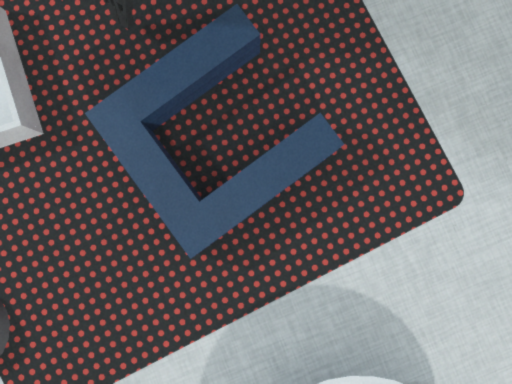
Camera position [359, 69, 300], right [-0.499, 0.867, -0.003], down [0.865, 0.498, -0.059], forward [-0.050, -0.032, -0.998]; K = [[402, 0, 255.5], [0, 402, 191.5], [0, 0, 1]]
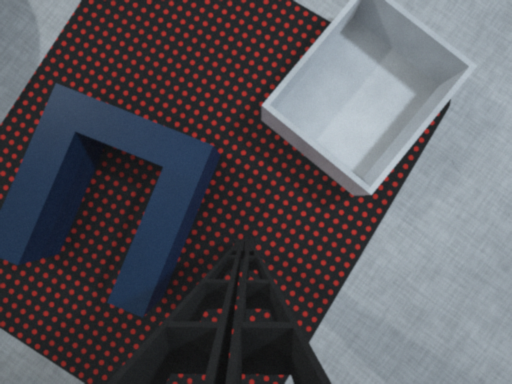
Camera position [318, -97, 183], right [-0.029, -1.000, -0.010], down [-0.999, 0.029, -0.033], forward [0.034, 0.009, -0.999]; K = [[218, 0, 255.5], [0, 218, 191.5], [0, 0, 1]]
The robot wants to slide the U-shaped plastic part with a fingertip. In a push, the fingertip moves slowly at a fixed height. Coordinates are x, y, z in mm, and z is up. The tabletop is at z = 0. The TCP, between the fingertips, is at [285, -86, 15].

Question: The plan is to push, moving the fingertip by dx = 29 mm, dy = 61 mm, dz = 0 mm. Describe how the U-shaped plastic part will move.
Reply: It slides along with almost no turn.
